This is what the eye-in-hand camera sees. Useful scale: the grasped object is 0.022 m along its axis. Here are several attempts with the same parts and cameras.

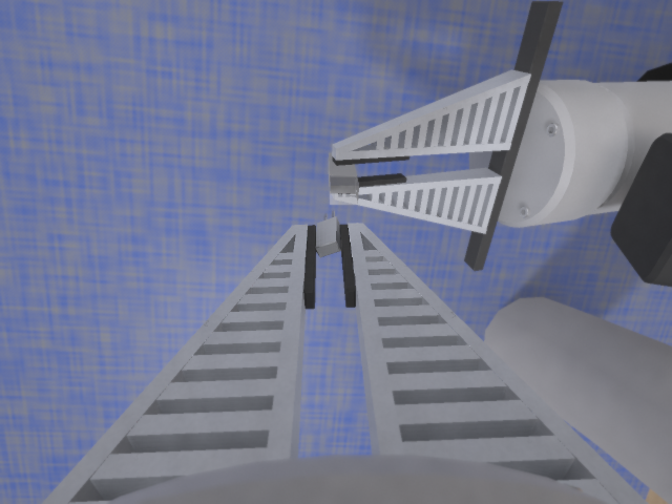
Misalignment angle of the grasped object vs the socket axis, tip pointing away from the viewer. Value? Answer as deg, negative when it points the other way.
1
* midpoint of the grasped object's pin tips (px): [329, 213]
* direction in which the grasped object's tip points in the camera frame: [0.01, -0.53, 0.85]

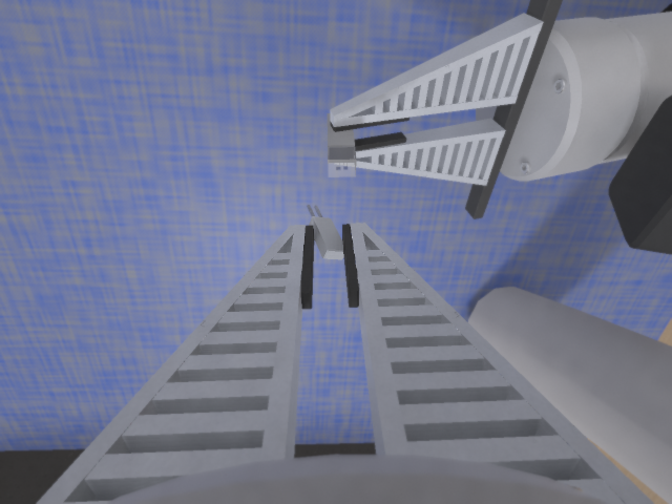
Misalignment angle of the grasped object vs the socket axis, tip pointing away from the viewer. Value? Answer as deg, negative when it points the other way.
0
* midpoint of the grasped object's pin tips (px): [311, 206]
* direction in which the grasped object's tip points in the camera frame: [-0.33, -0.69, 0.65]
